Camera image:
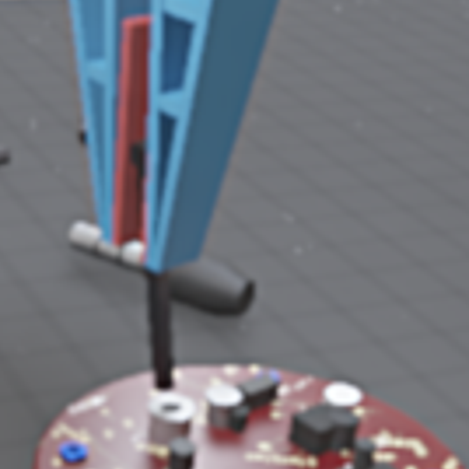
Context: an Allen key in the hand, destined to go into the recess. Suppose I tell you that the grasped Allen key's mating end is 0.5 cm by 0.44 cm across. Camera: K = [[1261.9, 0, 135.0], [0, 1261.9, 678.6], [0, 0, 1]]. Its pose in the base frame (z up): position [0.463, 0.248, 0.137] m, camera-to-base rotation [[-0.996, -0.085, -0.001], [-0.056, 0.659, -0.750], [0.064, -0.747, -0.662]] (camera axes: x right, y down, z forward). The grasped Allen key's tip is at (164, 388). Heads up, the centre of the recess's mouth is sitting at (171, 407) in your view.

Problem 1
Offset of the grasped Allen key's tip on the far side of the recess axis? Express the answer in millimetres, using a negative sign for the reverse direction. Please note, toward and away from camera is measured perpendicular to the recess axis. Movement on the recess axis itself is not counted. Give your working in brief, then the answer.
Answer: Lower end at (164, 388), recess at (171, 407)
Gap along the axis ≈ 2.4 mm
Pushed straight in, it lands at (163, 399)
Its miss has a component of 6.7 px farther from the camera
Scale that way ≈ 2.45 px/mm
Offset = 6.7 / 2.45 = 2.7 mm
Answer: 2.7
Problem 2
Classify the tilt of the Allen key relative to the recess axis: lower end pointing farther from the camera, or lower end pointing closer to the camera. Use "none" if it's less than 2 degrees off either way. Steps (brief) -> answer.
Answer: If it were straight, the Allen key would be seen about 62° from end-on
It's seen about 66° from end-on
Its back end leans 66 - 62 = 4° farther from the camera, so its lower end points closer to the camera
Answer: closer
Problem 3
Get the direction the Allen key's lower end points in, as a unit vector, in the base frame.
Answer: [-0.15, 0.07, -0.99]
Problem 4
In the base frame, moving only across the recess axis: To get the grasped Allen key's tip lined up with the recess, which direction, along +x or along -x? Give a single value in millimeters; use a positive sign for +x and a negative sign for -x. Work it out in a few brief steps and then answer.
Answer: Move right ≈ 1.8 mm, along [-1.00, 0.01, 0.00]
Move farther from the camera ≈ -2.8 mm, along [-0.01, -1.00, 0.00]
x: 1.8 × -1.0 + -2.8 × -0.01 = -1.8 mm
Answer: -1.8
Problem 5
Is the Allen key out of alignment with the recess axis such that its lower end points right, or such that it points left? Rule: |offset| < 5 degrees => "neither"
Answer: right
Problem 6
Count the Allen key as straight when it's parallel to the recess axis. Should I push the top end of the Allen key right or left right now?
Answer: Right
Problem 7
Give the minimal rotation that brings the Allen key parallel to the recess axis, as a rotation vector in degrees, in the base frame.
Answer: [-4, -9, 0]
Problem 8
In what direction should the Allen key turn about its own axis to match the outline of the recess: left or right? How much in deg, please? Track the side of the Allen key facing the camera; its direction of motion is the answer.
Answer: Can't tell exactly from this view: probably between 31 degrees left and 34 degrees right. I'd look again from closer, or from another side.
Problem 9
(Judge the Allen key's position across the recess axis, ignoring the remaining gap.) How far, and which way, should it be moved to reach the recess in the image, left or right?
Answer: 1.8 mm right
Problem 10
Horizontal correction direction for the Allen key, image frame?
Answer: right
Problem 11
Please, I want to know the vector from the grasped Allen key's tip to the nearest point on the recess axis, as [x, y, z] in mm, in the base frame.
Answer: [-1.8, 2.8, 0.0]
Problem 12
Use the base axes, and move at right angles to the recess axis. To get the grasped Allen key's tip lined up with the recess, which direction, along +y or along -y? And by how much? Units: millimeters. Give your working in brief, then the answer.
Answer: Move right ≈ 1.8 mm, along [-1.00, 0.01, 0.00]
Move farther from the camera ≈ -2.8 mm, along [-0.01, -1.00, 0.00]
y: 1.8 × 0.01 + -2.8 × -1.0 = 2.8 mm
Answer: +y, 2.8 mm
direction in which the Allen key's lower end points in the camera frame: [0.08, 0.79, 0.60]
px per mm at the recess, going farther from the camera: 2.5
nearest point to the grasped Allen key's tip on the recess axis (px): (172, 396)
